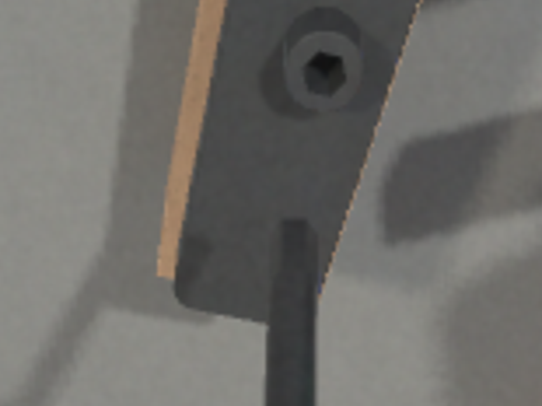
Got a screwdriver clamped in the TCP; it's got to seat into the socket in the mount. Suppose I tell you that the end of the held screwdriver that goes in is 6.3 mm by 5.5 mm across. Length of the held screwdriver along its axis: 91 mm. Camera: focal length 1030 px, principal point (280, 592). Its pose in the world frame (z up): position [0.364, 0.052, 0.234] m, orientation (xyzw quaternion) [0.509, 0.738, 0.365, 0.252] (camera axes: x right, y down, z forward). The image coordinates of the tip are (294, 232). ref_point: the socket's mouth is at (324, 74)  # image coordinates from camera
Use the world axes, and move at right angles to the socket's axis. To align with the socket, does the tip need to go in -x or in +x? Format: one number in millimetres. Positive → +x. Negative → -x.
-10.2
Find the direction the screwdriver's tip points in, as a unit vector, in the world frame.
[-0.14, -0.03, -0.99]
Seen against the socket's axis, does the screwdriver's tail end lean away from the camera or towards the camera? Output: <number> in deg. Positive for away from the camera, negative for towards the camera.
8
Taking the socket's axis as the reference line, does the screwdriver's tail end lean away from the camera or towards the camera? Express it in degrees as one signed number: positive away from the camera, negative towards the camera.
8
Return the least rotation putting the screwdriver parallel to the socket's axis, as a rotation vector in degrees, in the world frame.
[2, -8, 0]
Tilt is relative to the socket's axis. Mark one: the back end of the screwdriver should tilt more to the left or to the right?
right
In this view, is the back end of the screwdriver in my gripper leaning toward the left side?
Yes
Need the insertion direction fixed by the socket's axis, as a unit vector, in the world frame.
[0.00, 0.00, -1.00]
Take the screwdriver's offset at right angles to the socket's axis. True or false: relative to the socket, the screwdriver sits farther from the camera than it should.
True
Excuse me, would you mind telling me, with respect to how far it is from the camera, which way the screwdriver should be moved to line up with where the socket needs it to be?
Nearer the camera
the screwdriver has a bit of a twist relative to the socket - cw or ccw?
ccw
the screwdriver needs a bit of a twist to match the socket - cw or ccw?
cw
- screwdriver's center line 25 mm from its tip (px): (290, 376)
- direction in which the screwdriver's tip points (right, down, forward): [0.02, -0.87, 0.49]
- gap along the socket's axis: 24.0 mm
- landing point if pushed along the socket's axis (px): (292, 137)
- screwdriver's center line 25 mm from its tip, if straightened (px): (295, 355)
